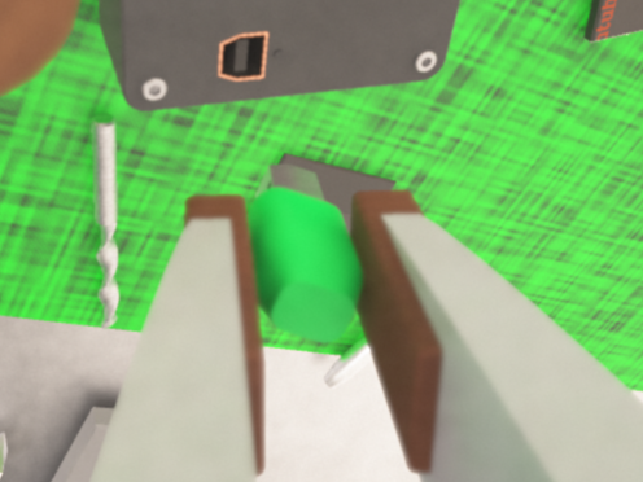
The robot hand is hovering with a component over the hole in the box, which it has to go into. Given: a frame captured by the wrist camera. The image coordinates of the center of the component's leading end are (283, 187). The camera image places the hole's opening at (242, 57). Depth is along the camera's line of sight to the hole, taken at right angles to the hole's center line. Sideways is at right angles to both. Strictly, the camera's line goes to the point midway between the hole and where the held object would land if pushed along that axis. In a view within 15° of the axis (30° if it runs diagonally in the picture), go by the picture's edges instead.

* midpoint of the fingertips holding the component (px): (297, 241)
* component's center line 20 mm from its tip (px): (299, 254)
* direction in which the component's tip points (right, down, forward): [0.00, -0.36, 0.93]
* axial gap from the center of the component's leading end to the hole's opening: 28.8 mm
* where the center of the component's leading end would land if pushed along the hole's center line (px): (230, 91)

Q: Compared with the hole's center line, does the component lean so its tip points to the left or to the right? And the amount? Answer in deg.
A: 7° right

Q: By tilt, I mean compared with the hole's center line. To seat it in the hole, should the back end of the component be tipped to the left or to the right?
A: right

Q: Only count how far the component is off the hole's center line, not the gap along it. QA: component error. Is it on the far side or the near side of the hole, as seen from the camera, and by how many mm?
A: Far side, 5.2 mm

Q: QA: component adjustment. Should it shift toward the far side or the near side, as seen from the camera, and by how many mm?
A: Near side, 5.2 mm

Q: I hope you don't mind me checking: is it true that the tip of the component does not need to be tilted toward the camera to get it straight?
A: No

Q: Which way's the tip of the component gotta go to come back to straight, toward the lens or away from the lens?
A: Toward

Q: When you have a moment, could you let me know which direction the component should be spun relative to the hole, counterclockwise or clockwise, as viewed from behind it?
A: Counterclockwise
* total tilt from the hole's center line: 20°
